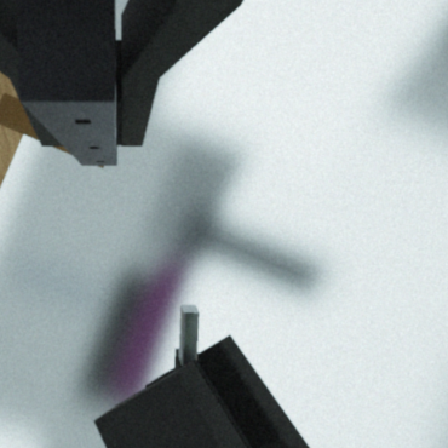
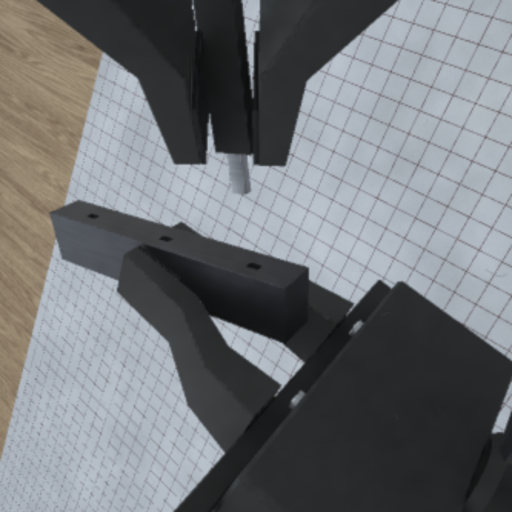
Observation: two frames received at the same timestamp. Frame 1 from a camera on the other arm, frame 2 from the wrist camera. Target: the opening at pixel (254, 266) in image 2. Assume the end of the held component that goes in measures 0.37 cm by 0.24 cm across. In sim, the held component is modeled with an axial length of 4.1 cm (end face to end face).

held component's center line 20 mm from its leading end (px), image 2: (228,87)
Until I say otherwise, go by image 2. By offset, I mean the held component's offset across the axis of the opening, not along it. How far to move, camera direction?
18.1 mm away from the camera.
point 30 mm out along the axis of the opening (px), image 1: (84,307)
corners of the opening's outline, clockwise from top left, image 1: (73,119), (90,119), (91,124), (75,124)
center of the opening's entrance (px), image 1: (82,121)
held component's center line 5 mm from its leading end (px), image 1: (188,340)
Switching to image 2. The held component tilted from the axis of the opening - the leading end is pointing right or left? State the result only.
right
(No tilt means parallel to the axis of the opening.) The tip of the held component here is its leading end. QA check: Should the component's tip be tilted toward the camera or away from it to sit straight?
The tip should be tilted 3° away from the camera.
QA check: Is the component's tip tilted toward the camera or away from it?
The tip is tilted 3° toward the camera.
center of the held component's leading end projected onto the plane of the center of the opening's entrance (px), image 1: (194,108)
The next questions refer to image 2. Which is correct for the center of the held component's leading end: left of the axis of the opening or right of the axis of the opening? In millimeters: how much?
2.1 mm left
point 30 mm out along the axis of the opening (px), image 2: (249,152)
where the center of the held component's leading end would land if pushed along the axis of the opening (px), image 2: (247,305)
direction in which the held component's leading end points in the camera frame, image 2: [0.10, 0.85, 0.51]
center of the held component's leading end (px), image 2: (241,192)
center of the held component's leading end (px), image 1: (189,308)
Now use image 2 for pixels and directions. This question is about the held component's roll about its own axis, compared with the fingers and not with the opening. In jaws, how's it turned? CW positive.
+32°
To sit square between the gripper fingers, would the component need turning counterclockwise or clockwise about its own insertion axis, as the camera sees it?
Counterclockwise
